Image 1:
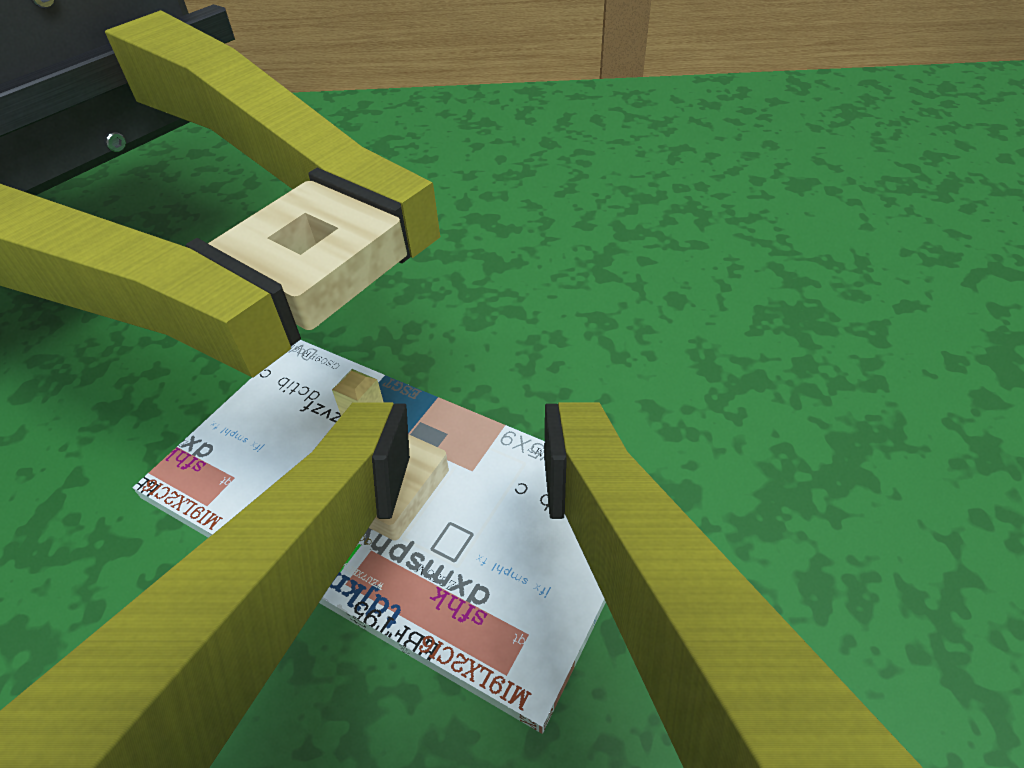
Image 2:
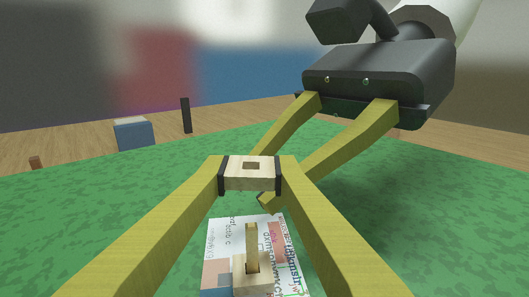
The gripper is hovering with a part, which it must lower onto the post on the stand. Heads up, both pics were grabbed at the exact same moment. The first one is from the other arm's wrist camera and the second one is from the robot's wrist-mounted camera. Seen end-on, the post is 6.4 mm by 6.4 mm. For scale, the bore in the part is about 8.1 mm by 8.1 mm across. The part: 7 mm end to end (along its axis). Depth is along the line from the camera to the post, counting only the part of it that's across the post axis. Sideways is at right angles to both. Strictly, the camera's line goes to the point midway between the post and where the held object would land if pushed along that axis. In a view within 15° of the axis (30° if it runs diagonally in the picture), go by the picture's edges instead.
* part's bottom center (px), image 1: (315,268)
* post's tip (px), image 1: (353,379)
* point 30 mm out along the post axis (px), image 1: (315,256)
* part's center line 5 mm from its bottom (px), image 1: (306,243)
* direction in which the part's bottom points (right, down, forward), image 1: [0.07, 0.66, 0.75]
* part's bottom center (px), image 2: (250,178)
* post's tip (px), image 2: (251,224)
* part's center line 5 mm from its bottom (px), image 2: (250,169)
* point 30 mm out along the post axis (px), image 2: (250,174)
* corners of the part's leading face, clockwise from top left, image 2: (230,167), (273,168), (275,192), (223,190)
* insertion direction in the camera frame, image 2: [0.00, 0.93, 0.37]
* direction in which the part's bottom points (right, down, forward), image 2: [-0.03, 0.92, 0.38]
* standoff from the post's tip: 27.7 mm
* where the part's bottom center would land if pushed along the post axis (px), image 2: (251,225)
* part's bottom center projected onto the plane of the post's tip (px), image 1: (350,379)
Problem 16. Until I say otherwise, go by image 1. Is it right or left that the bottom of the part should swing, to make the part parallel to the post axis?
left
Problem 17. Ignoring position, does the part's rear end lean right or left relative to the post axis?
left
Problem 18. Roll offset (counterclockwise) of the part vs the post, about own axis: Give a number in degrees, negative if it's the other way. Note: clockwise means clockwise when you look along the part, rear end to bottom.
-8
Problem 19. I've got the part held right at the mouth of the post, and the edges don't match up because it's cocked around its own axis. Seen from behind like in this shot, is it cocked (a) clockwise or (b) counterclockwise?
a
